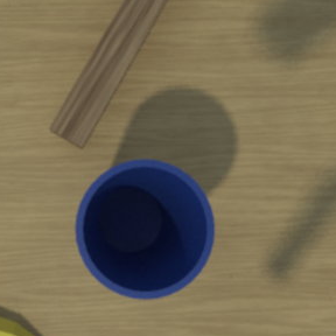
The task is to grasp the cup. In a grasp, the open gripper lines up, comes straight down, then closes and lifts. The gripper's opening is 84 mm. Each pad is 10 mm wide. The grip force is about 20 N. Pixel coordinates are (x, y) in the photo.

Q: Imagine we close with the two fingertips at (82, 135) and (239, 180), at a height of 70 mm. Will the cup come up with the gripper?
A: No
